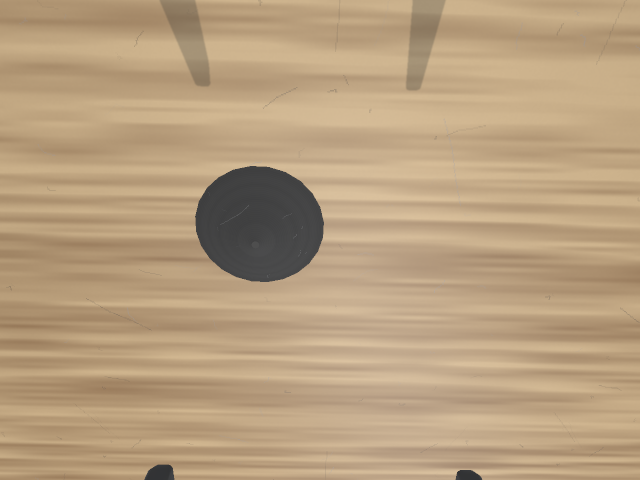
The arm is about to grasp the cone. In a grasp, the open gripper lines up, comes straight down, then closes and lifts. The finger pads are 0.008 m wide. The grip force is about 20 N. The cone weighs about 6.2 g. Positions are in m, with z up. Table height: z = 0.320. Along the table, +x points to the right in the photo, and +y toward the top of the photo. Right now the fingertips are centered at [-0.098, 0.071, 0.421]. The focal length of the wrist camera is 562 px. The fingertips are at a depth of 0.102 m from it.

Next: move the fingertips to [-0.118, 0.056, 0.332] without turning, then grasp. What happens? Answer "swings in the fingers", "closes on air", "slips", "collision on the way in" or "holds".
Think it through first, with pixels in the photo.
Open fingertips: [183, 286] and [335, 289]
Their height above the table: 0.012 m
Way in: clear.
Between the pads: nothing. They close 0.006 m short of it.
Answer: closes on air

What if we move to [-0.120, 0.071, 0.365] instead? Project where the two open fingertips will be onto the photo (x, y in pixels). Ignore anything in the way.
[142, 304] and [331, 308]

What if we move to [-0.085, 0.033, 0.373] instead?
[274, 431] and [451, 434]

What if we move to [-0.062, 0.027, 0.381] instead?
[356, 467] and [538, 470]

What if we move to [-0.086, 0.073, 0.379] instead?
[261, 326] and [468, 330]
